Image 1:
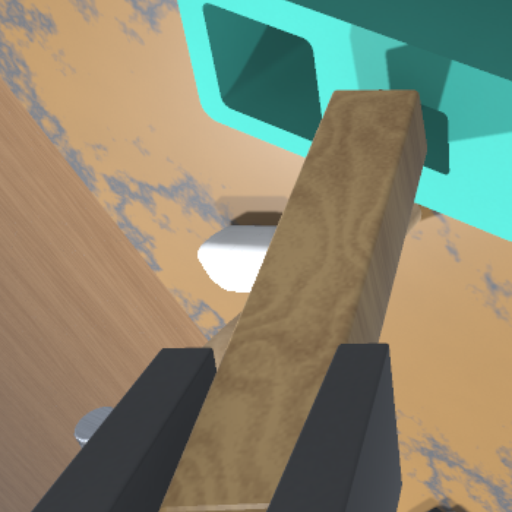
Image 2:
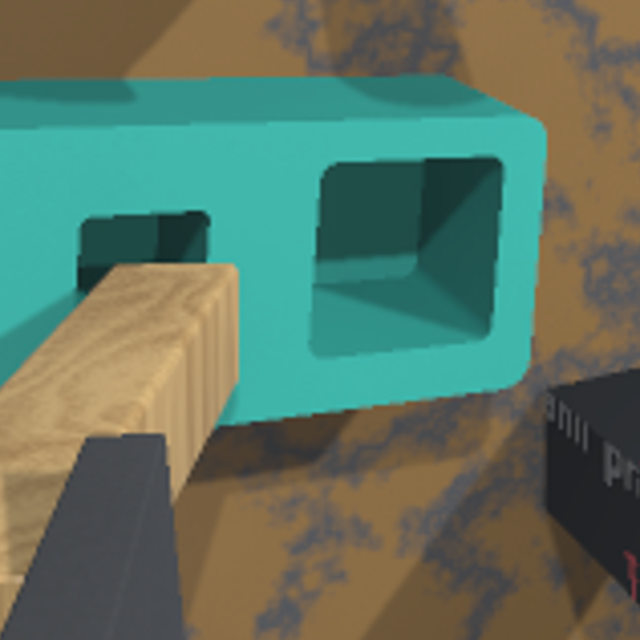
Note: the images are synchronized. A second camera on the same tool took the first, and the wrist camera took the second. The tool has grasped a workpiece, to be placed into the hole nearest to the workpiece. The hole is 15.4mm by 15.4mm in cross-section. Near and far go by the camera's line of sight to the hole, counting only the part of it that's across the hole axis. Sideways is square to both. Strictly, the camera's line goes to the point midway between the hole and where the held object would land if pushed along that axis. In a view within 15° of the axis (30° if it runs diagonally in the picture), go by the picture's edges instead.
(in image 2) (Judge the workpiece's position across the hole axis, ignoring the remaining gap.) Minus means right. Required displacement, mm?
2.8 mm
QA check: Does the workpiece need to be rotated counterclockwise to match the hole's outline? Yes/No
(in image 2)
No
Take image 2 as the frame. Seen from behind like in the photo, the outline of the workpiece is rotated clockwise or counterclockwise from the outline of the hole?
counterclockwise
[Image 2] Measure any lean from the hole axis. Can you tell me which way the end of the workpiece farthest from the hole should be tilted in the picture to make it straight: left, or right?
Right
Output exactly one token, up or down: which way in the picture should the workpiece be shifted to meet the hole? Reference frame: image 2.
up
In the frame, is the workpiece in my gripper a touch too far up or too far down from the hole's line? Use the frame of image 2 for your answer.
down
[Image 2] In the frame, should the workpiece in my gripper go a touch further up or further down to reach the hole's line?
up
